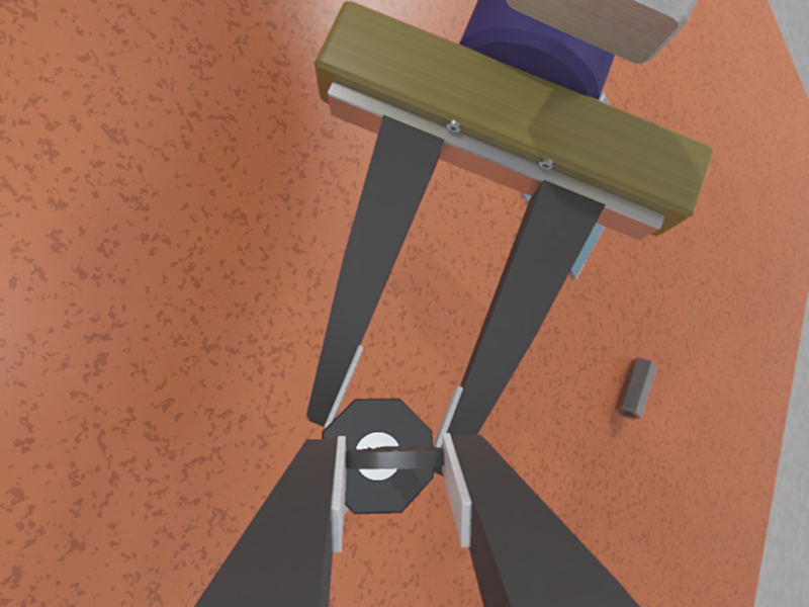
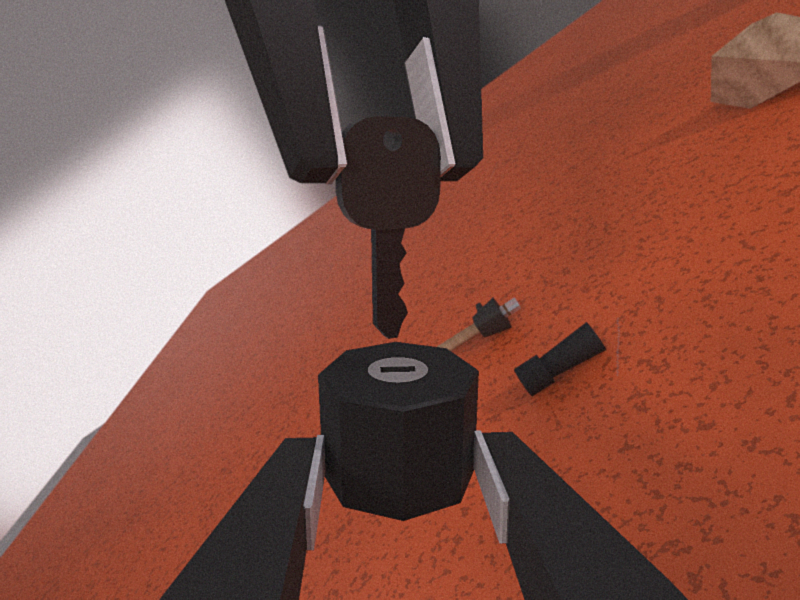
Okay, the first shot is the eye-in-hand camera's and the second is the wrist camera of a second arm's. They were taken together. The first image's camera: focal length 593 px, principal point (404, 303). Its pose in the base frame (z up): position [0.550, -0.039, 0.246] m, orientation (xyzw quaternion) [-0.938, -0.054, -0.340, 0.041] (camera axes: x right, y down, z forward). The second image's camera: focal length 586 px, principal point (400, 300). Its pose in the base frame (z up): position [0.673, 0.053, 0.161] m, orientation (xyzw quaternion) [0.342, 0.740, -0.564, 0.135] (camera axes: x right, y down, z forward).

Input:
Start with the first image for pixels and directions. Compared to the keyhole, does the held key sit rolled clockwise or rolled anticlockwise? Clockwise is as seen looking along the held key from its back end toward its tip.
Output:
anticlockwise
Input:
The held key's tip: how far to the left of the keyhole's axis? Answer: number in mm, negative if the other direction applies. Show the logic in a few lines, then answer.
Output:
Tip at (388, 450), keyhole at (378, 456)
Gap along the axis ≈ 8.5 mm
Pushed straight in, it lands at (386, 450)
Its miss has a component of 7.9 px to the right
Scale that way ≈ 3.44 px/mm
Offset = 7.9 / 3.44 = 2.3 mm
Answer: -2.3
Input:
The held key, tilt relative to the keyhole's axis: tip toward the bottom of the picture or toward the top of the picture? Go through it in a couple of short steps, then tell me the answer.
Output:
Tip at (388, 450)
30 mm back along its center line: (393, 456)
If it were straight, that would be at (397, 447)
The difference has a component of 8.9 px toward the bottom of the picture
At about 4.52 px/mm, that's 8.9 / 4.52 = 2.0 mm
Its back end leans asin(2.0 / 30) = 4° that way, so its tip points toward the top of the picture
Answer: up
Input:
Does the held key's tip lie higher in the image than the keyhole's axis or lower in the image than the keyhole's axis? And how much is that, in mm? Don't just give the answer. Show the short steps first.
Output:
Tip at (388, 450), keyhole at (378, 456)
Gap along the axis ≈ 8.5 mm
Pushed straight in, it lands at (386, 450)
Its miss has a component of 5.3 px toward the top of the picture
Scale that way ≈ 3.55 px/mm
Offset = 5.3 / 3.55 = 1.5 mm
Answer: 1.5 mm higher
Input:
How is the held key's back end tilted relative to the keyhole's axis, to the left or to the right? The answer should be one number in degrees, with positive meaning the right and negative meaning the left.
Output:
-2
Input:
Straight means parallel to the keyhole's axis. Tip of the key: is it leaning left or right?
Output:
Right.
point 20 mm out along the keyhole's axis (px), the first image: (382, 455)
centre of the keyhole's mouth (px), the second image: (397, 369)
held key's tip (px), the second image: (390, 336)
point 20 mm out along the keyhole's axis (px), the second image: (397, 281)
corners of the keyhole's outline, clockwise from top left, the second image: (380, 367), (414, 366), (415, 371), (380, 372)
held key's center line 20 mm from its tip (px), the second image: (389, 242)
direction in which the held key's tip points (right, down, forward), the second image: [0.00, 0.97, 0.23]
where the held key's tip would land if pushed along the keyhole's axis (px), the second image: (390, 373)
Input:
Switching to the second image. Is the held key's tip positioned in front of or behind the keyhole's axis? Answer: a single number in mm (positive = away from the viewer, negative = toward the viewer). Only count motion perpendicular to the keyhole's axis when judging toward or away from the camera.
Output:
-2.3
